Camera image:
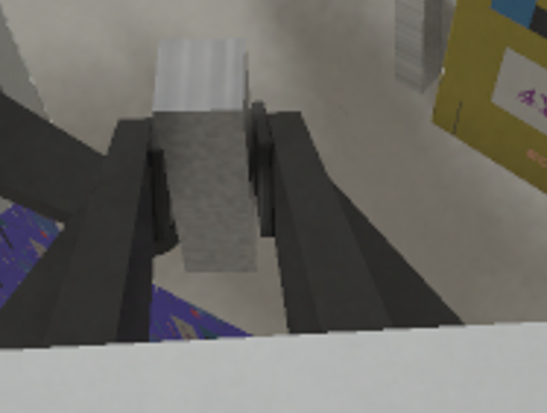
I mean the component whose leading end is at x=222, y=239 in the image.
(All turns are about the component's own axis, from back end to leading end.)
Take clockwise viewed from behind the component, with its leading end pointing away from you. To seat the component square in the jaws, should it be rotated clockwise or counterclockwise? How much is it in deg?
counterclockwise, 5 deg
